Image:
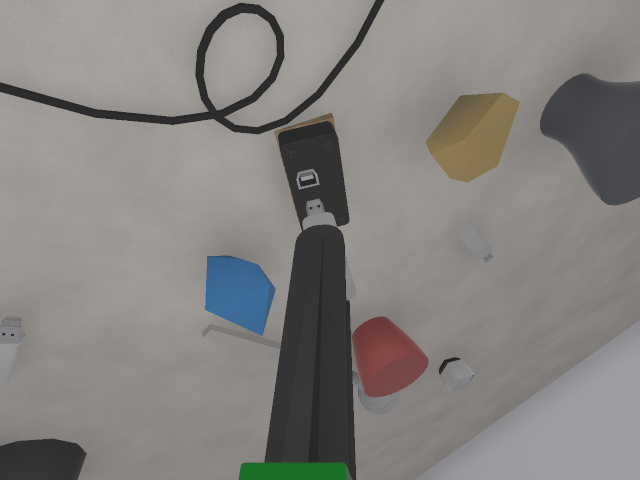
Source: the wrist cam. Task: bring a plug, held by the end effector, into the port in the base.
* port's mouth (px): (307, 178)
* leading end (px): (314, 205)
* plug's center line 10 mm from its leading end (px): (317, 219)
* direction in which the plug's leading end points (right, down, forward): [-0.17, -0.67, 0.72]
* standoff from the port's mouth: 22.7 mm
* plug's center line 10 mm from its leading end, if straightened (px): (317, 219)
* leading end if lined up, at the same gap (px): (314, 205)
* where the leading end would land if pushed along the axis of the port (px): (307, 178)

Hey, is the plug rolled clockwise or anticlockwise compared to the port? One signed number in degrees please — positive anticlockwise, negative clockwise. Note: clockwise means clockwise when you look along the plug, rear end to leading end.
0.0
